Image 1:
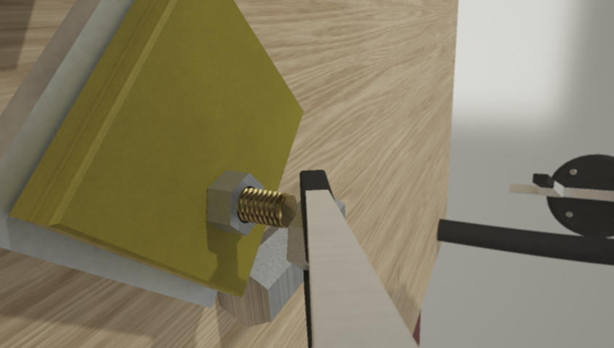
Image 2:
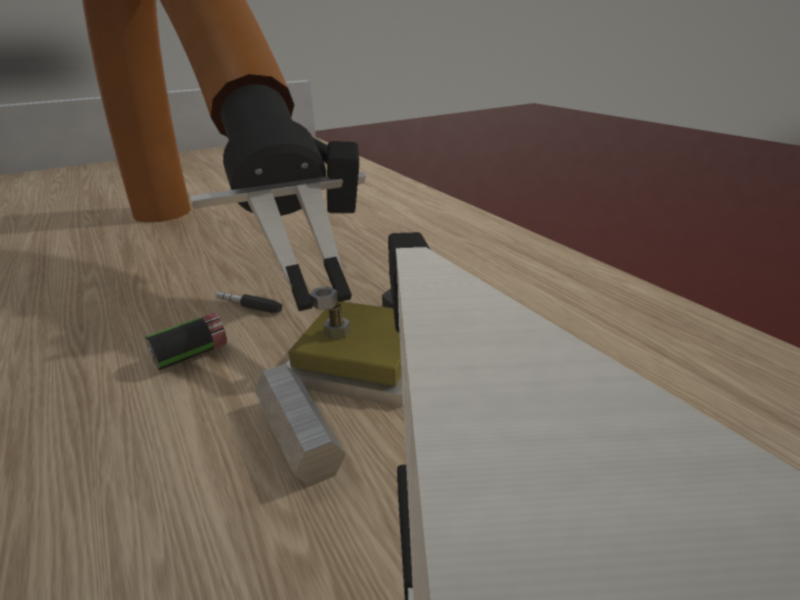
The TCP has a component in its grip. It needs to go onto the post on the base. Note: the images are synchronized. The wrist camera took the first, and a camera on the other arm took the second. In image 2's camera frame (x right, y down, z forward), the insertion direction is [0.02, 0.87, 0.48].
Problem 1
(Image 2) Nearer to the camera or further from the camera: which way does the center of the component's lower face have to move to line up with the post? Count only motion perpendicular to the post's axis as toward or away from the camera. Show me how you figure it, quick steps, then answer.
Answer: Image 2: leading end at (324, 303), post at (334, 305)
Image 1: leading end at (301, 236), post at (289, 211)
Let g be the gap along the axis, d the offset away from image 2's camera, and s the offset to the right in image 2
s ≈ -6.6 mm
In image 2 it looks 2.0 mm out along the axis: 0.87 g + 0.49 d + 0.01 s = 2.0
In image 1 it looks 4.3 mm out along the axis: 0.89 g - 0.46 d - 0.08 s = 4.3
Solving: g = 3.3 mm, d = -1.7 mm
Final answer: further

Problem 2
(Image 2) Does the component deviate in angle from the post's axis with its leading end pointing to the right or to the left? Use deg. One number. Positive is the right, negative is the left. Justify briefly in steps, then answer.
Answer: Leading end at (324, 303)
10 mm back along its center line: (323, 290)
If it were straight, that would be at (323, 290)
The difference has a component of 0.0 px to the left
At about 1.53 px/mm, that's 0.0 / 1.53 = 0.0 mm
Its back end leans asin(0.0 / 10) = 0° that way
Final answer: 0

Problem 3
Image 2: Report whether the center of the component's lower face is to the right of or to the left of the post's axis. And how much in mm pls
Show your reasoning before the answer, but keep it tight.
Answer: Leading end at (324, 303), post at (334, 305)
Gap along the axis ≈ 3.3 mm
Pushed straight on, it lands at (325, 308)
Its miss has a component of 9.9 px to the left
Scale that way ≈ 1.49 px/mm
Offset = 9.9 / 1.49 = 6.6 mm
Final answer: left, 6.6 mm
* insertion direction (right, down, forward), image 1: [-0.89, -0.10, 0.44]
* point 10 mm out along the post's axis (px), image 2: (333, 292)
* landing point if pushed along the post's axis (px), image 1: (290, 234)
